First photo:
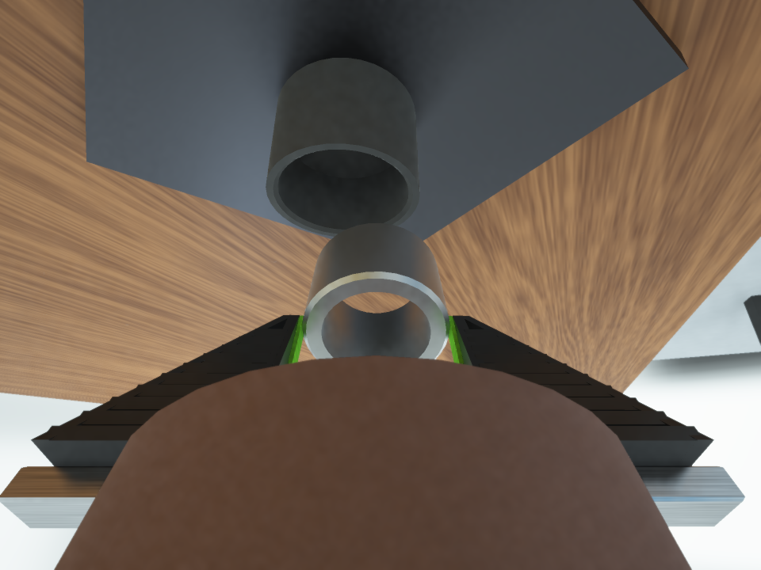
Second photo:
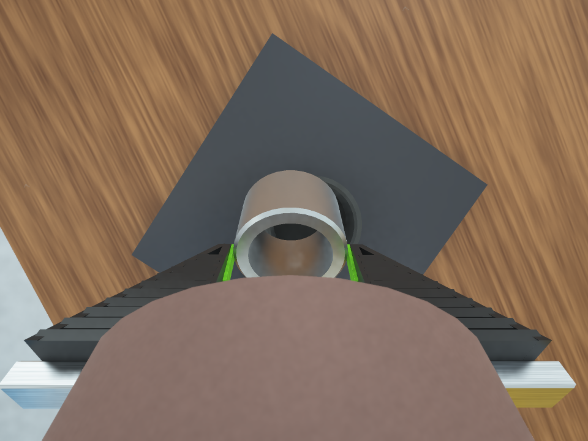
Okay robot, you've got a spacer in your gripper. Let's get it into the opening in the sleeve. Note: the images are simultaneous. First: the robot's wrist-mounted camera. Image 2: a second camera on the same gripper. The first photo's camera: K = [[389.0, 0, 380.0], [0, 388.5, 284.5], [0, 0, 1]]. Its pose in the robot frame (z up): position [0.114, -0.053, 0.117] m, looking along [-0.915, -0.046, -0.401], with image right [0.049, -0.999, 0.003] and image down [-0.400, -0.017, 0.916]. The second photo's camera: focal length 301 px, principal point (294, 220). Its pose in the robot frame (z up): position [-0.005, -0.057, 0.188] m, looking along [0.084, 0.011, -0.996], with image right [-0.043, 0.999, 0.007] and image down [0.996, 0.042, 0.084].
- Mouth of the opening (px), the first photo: (343, 198)
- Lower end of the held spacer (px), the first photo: (376, 278)
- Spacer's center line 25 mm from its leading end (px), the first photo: (376, 332)
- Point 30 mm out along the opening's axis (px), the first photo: (340, 283)
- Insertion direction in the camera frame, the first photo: [0.00, -0.92, 0.40]
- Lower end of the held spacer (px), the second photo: (290, 213)
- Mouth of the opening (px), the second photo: (312, 225)
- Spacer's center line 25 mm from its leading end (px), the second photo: (290, 254)
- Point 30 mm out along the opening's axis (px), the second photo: (317, 233)
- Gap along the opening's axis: 24.9 mm
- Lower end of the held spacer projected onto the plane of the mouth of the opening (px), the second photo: (291, 210)
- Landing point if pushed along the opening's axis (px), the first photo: (376, 212)

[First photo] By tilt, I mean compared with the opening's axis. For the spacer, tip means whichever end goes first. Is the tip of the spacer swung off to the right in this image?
Yes.

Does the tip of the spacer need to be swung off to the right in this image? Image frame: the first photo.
No.

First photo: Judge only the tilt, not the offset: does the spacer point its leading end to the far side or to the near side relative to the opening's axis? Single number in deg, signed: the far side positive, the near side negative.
31

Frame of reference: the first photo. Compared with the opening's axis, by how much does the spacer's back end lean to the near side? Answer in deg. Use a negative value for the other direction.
31

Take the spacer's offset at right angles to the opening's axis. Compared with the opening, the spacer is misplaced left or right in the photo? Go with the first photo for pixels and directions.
Right

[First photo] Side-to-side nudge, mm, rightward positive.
-10.9 mm

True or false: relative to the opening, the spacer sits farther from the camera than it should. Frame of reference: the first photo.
True

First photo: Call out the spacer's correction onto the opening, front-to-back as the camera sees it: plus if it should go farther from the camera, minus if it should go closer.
-7.0 mm
